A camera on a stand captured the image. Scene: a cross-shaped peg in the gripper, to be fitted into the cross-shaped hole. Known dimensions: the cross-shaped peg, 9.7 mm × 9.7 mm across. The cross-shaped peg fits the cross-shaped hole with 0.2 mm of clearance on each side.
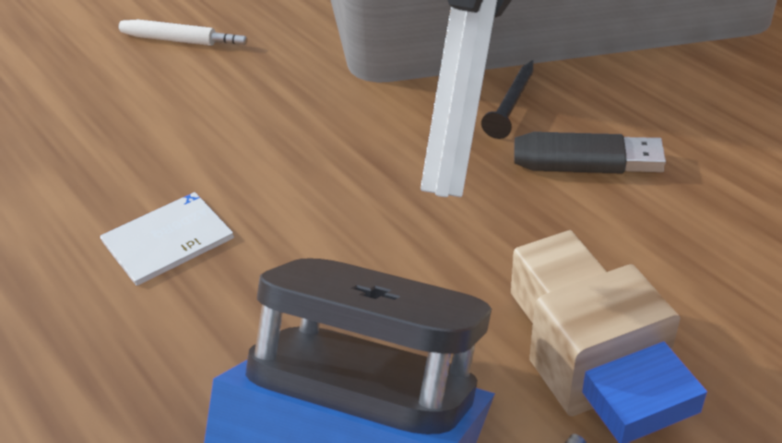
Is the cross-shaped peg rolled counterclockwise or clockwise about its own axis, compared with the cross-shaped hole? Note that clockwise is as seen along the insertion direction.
Counterclockwise
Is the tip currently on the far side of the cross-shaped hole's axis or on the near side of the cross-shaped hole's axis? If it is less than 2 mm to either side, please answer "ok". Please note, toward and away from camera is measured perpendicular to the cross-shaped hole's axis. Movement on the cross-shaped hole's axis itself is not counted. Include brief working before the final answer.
Tip at (441, 193), cross-shaped hole at (375, 292)
Gap along the axis ≈ 24.3 mm
Pushed straight in, it lands at (423, 291)
Its miss has a component of 9.0 px to the far side
Scale that way ≈ 1.09 px/mm
Offset = 9.0 / 1.09 = 8.3 mm
=> Far side
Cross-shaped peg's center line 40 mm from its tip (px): (470, 21)
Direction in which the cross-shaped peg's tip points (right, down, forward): [-0.16, 0.97, 0.20]
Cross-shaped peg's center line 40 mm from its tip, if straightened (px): (472, 21)
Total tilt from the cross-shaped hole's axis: 1°
